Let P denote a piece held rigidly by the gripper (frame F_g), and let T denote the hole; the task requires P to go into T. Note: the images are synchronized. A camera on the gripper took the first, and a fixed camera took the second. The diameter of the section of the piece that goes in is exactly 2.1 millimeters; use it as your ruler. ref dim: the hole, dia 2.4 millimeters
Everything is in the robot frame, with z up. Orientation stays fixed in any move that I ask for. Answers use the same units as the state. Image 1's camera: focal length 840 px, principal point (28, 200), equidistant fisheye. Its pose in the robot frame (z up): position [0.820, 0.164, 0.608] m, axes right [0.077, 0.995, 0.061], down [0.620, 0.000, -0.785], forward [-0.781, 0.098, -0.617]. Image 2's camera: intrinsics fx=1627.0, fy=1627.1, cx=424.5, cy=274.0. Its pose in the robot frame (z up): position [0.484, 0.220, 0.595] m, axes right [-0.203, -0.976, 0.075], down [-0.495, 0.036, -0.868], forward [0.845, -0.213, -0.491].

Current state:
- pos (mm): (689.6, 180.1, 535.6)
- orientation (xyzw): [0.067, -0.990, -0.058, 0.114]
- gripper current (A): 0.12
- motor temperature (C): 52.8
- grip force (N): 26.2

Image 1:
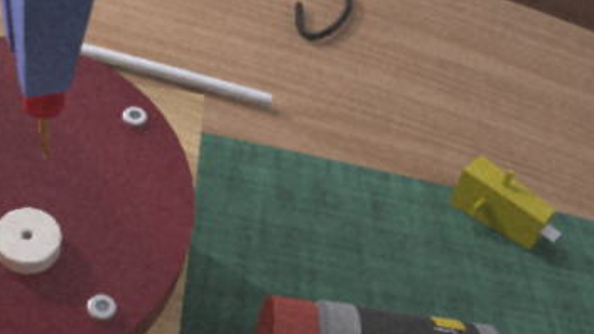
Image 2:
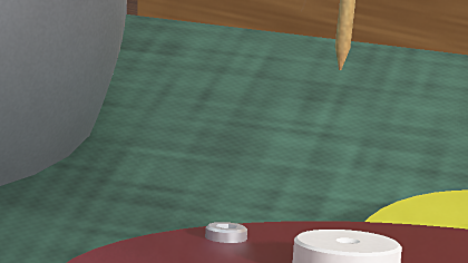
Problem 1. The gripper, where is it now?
(689.6, 180.1, 535.6)
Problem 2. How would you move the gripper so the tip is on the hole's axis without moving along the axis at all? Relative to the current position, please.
(2.3, -3.4, -0.9)
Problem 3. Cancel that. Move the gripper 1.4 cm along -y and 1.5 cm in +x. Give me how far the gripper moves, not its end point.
(15.0, -14.0, 0.0)
